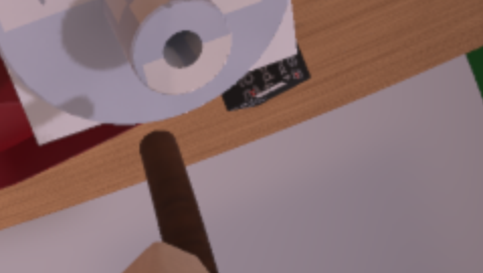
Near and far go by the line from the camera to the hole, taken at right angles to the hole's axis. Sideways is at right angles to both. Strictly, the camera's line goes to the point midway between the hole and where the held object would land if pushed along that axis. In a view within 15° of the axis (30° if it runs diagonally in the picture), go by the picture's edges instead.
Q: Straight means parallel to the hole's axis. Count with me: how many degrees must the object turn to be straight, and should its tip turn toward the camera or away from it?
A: 3 degrees, toward the camera.
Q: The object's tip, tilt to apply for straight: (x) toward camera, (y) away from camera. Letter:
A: x
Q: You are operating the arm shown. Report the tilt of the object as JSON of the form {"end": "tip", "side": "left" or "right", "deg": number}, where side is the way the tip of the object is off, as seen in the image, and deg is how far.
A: {"end": "tip", "side": "right", "deg": 4}
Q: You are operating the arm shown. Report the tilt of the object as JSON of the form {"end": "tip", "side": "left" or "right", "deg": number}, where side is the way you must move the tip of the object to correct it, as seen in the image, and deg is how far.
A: {"end": "tip", "side": "left", "deg": 4}
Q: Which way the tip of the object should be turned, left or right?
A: It should be turned to the left.
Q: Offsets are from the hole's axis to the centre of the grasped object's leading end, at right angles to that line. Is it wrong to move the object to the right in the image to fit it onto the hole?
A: No
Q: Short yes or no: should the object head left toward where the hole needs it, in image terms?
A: No
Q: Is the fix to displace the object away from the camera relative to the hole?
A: No
